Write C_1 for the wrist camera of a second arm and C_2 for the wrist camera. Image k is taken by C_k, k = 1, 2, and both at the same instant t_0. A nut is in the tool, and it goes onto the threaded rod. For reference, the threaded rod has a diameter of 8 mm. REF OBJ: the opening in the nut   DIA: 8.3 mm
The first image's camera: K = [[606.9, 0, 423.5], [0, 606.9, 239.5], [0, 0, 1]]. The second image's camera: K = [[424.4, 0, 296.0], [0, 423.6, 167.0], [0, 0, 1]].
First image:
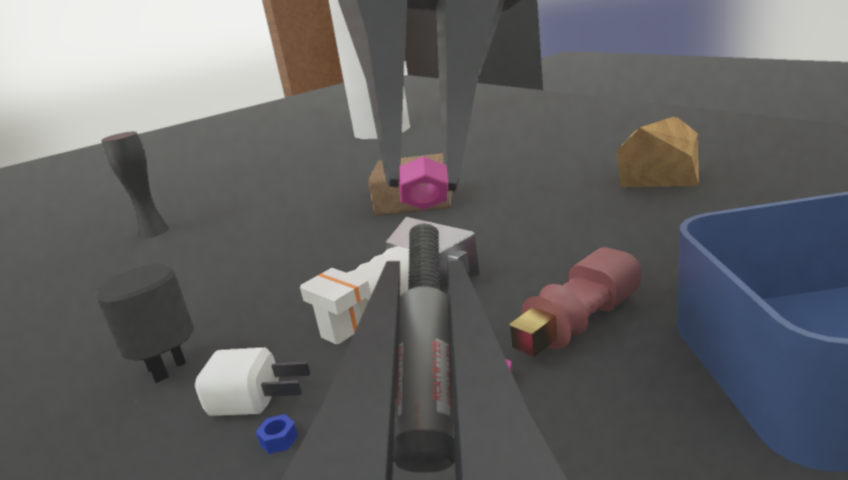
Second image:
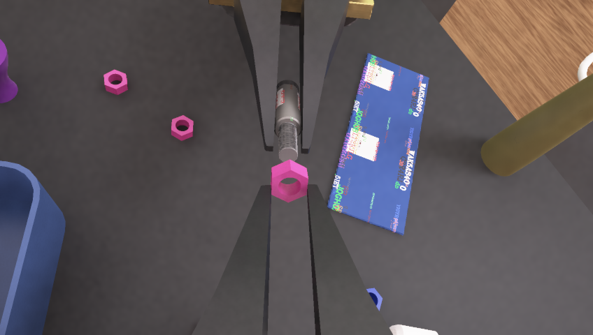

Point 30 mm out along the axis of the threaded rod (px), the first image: [423, 149]
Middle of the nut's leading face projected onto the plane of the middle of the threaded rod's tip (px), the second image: [288, 155]
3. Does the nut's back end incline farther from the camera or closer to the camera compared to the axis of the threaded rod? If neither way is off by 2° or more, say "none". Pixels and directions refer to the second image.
none
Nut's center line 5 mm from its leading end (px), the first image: [423, 179]
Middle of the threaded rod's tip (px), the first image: [423, 231]
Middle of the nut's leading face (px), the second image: [288, 175]
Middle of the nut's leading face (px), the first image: [424, 193]
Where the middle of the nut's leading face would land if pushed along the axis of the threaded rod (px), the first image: [424, 231]
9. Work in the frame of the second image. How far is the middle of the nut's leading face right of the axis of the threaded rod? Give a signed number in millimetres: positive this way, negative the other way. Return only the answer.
0.0
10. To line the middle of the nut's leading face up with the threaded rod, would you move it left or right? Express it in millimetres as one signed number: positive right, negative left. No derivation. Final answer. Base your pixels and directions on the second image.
0.0
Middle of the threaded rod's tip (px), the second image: [288, 155]
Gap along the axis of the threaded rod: 13.1 mm
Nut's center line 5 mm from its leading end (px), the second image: [289, 183]
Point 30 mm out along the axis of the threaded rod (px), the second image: [288, 205]
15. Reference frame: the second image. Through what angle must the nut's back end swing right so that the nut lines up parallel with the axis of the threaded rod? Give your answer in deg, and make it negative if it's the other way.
-3.2
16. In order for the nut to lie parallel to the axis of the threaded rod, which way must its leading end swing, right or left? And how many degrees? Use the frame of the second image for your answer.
3.2° right
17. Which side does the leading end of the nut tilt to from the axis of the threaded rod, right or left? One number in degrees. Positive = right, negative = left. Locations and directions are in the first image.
3.1
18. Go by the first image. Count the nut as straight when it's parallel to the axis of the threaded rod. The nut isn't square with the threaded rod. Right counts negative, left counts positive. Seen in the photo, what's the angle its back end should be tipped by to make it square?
-3.1°
